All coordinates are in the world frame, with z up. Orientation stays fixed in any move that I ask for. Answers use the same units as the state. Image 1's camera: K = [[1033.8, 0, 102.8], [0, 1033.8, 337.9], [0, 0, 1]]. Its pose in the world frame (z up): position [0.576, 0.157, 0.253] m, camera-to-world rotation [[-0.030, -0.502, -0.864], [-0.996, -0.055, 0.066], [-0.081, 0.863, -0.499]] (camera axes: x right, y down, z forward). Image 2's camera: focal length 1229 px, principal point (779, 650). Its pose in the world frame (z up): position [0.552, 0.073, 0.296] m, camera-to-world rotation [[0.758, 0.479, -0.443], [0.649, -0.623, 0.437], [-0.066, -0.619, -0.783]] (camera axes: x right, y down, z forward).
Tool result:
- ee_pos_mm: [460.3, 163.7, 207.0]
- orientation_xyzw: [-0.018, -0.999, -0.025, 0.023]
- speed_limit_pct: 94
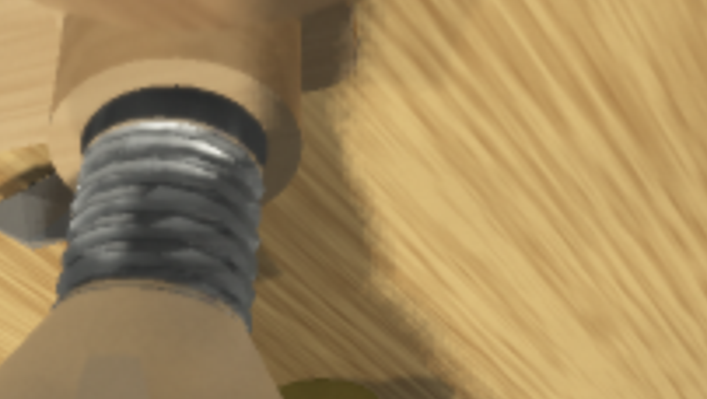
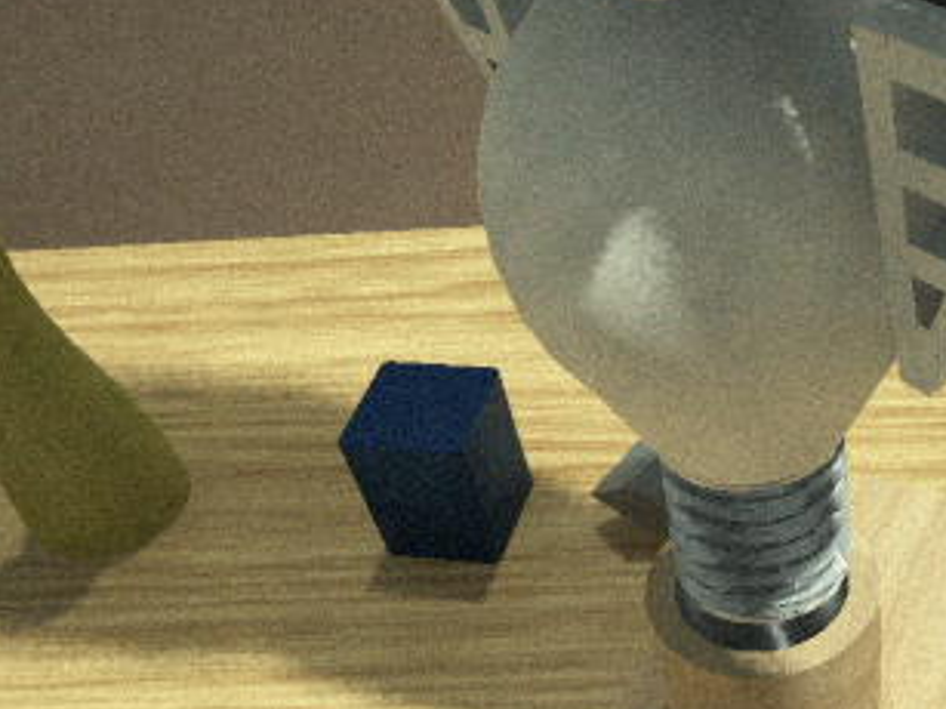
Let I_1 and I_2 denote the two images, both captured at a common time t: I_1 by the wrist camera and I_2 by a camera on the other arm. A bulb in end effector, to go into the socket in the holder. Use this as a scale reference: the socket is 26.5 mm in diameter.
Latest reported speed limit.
94%

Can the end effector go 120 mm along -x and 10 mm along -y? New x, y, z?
[340.3, 153.7, 207.0]
